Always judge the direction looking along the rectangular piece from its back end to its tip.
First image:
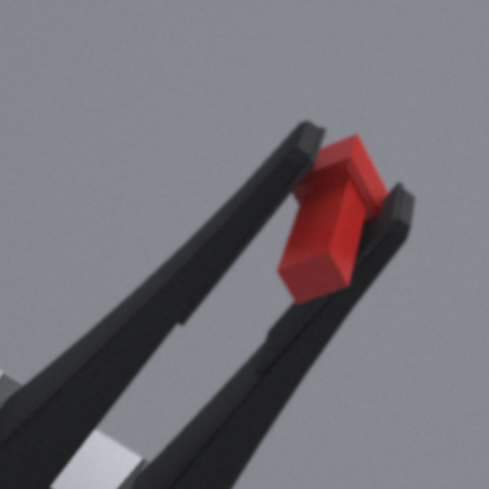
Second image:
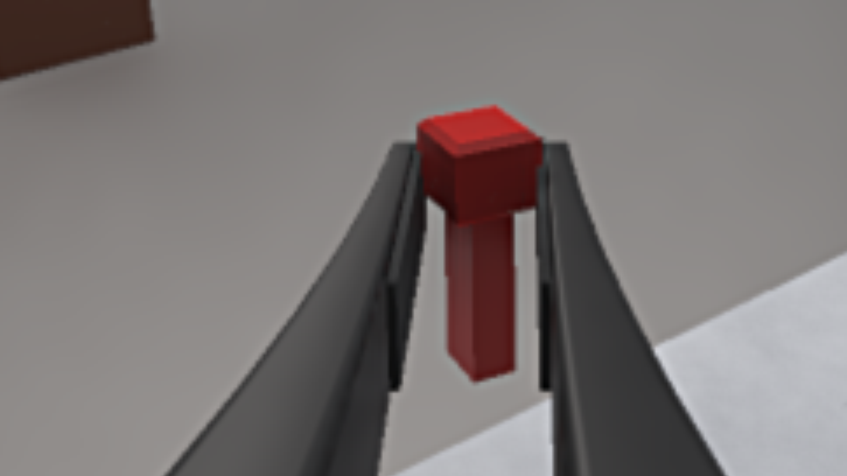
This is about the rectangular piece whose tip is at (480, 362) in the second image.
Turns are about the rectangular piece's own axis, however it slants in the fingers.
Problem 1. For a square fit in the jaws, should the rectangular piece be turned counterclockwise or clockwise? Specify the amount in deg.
clockwise, 28°
